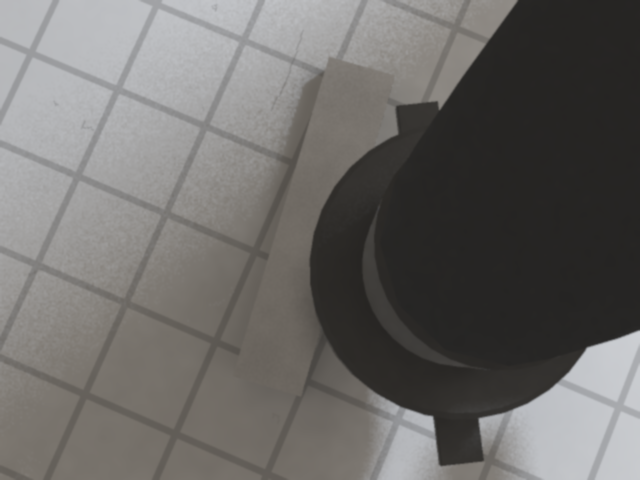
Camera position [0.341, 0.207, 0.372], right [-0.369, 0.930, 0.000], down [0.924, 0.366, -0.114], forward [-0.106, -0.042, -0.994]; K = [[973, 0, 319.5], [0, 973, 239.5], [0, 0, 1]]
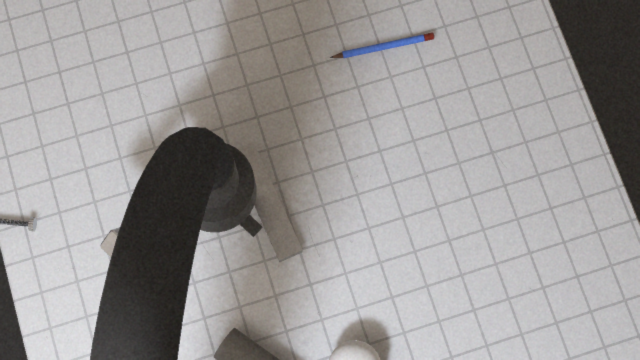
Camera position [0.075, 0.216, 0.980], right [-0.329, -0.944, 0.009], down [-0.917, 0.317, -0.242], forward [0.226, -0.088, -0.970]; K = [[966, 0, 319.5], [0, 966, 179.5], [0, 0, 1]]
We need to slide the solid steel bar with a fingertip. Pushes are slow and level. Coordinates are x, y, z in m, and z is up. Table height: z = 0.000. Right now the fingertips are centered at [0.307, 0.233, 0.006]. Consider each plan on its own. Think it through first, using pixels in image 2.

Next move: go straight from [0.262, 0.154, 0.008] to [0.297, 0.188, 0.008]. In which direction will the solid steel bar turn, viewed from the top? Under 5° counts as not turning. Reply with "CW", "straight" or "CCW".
Center of mass: [266, 201]
Path: [308, 223] to [266, 202]
Looking along the push, its line passes 0.001 m left of the center of mass.
The fingertip meets that side 51° from head-on, so it slides along it, and the force ends up left of the center of mass.
That turns it clockwise.
Answer: CW

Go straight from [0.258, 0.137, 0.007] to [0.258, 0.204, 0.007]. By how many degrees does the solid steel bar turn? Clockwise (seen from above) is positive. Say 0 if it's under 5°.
Center of mass: [266, 201]
Path: [326, 221] to [263, 242]
Looking along the push, its line passes 0.040 m left of the center of mass.
Pushing on the left turns it clockwise.
Answer: 34

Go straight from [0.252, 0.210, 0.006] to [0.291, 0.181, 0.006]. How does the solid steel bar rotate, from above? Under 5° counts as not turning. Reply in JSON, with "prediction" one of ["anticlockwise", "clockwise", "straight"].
Center of mass: [266, 201]
Path: [260, 250] to [274, 205]
Looking along the push, its line passes 0.009 m right of the center of mass.
Pushing on the right turns it counterclockwise.
Answer: {"prediction": "anticlockwise"}

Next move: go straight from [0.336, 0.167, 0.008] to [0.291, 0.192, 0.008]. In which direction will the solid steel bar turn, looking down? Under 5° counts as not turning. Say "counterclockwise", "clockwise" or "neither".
Center of mass: [266, 201]
Path: [274, 160] to [264, 208]
The line of the push goes through the center of mass.
The fingertip meets that side 56° from head-on, so it slides along it, and the force ends up right of the center of mass.
That turns it counterclockwise.
Answer: counterclockwise

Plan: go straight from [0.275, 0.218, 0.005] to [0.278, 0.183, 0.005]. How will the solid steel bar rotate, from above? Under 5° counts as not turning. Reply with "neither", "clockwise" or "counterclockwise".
Center of mass: [266, 201]
Path: [245, 231] to [277, 217]
Looking along the push, its line passes 0.020 m right of the center of mass.
Pushing on the right turns it counterclockwise.
Answer: counterclockwise
